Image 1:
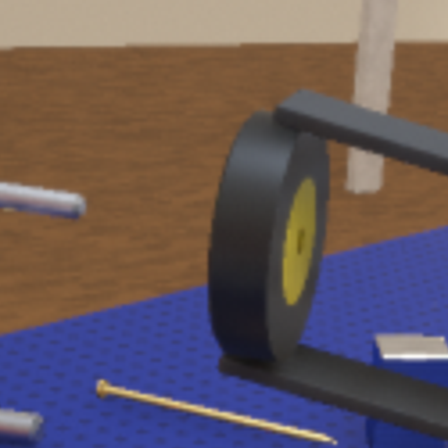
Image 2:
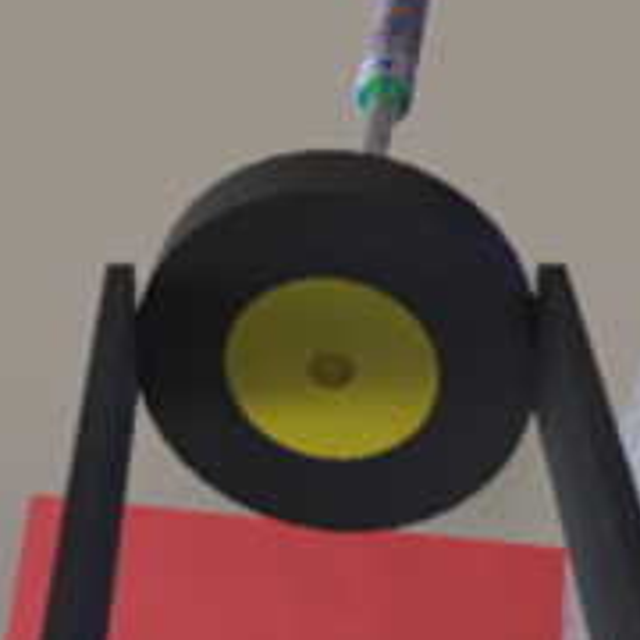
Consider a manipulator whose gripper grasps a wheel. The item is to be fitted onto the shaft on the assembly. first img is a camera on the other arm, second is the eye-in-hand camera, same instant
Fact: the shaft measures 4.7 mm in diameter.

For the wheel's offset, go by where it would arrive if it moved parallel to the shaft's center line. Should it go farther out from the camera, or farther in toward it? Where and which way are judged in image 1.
Farther in toward the camera, 4 mm.
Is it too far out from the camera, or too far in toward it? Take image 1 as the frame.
Too far out from the camera, 4 mm.
